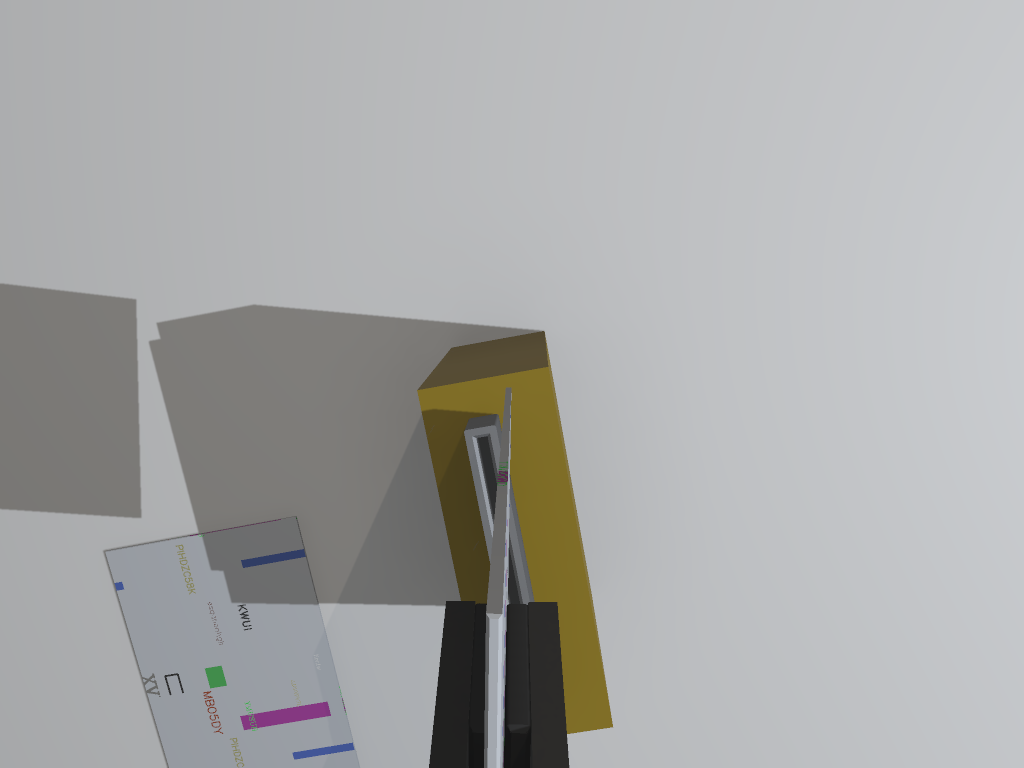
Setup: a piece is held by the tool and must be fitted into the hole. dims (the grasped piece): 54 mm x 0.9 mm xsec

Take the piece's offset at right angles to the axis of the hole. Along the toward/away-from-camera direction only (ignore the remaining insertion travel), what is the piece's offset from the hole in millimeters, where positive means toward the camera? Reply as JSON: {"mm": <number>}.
{"mm": 10.4}
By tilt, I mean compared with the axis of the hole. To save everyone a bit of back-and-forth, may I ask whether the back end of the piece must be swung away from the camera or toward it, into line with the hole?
Away
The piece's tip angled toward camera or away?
away
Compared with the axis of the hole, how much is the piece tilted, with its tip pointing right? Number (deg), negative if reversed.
-1
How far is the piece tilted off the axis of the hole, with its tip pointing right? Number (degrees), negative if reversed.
-1
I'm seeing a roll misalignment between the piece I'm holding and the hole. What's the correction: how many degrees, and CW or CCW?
11° CCW
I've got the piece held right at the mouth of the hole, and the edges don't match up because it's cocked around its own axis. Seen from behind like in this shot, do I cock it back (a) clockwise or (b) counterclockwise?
b
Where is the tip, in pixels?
[506, 549]
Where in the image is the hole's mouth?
[510, 585]
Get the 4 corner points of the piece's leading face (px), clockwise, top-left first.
[505, 395], [511, 395], [506, 694], [500, 694]
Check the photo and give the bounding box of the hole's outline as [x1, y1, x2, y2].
[476, 438, 543, 723]
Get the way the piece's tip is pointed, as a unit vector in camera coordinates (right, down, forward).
[0.01, -0.14, 0.99]
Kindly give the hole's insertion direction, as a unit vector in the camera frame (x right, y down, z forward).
[0.03, -0.17, 0.98]
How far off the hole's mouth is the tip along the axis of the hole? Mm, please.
9.2 mm
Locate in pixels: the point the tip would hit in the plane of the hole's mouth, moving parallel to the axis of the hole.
[507, 529]
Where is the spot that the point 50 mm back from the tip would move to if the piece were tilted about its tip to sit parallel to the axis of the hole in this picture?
[488, 729]
